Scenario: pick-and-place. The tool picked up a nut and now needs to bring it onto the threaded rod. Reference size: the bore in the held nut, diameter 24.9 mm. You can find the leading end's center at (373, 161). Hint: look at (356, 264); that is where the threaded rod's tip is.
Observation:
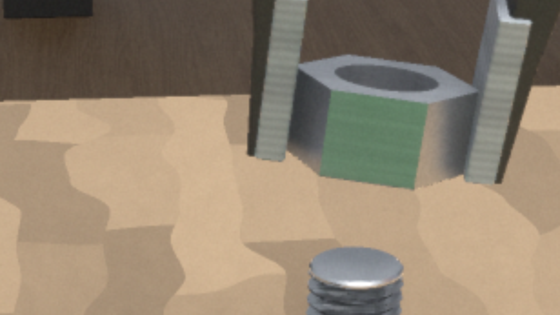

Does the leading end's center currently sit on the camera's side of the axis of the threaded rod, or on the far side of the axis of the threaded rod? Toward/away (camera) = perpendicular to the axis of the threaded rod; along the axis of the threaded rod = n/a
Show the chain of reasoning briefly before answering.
Leading end at (373, 161), threaded rod at (356, 264)
Gap along the axis ≈ 23.0 mm
Pushed straight on, it lands at (367, 250)
Its miss has a component of 14.6 px away from the camera
Scale that way ≈ 1.61 px/mm
Offset = 14.6 / 1.61 = 9.1 mm
Answer: far side

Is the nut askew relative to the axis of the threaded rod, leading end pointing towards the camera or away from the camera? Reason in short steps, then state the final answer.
If it were straight, the nut would be seen about 70° from end-on
It's seen about 75° from end-on
Its upper end leans 75 - 70 = 5° away from the camera, so its leading end points towards the camera
Answer: towards
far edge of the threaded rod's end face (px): (357, 246)
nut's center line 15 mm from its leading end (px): (382, 100)
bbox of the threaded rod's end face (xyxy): [312, 246, 400, 282]
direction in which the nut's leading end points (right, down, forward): [-0.09, 0.88, 0.46]
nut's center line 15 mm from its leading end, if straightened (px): (376, 101)
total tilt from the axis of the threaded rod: 7°
